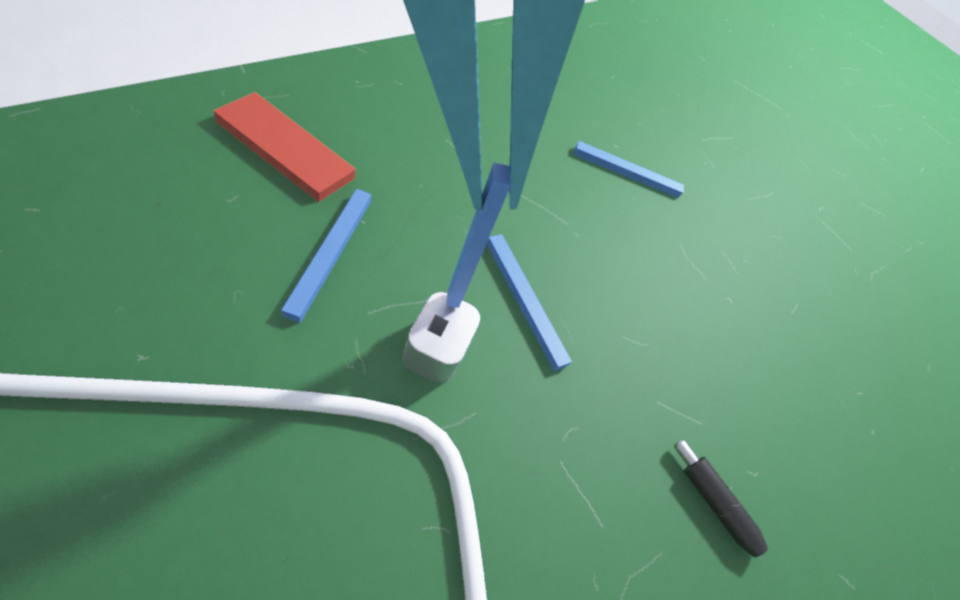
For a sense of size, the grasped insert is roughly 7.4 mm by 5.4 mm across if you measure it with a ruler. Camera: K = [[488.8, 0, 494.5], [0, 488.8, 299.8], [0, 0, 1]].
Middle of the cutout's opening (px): (438, 325)
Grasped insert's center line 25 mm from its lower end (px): (465, 267)
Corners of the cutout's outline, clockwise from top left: (435, 314), (449, 321), (441, 337), (426, 330)
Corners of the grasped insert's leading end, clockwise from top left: (447, 290), (460, 292), (459, 308), (446, 306)
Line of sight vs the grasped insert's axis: 31 deg
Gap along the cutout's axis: 1.4 mm
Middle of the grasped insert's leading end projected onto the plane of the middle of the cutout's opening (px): (452, 301)
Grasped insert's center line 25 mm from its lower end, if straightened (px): (467, 265)
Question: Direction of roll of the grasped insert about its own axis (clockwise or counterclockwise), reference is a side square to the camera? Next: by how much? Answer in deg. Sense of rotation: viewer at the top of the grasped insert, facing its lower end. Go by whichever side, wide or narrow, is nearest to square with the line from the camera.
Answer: 15 deg counterclockwise
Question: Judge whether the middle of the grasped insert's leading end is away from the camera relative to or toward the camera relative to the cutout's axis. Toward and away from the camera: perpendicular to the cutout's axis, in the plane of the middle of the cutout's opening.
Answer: Away
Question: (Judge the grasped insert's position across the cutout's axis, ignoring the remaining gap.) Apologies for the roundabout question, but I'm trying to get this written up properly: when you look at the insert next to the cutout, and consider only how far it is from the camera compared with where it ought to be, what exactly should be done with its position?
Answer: Move it closer to the camera
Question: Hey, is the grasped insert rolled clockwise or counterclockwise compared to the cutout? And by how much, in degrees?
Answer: 21 deg counterclockwise
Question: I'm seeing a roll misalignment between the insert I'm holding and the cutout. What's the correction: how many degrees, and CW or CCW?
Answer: 21° CW
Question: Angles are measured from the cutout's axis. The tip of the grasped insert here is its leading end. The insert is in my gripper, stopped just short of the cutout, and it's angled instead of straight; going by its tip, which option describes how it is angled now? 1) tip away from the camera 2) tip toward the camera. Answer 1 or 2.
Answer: 1
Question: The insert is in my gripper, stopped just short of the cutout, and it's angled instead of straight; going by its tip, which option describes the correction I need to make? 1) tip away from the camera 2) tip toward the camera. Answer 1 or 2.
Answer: 2
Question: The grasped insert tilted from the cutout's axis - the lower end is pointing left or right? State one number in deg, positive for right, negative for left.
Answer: +1
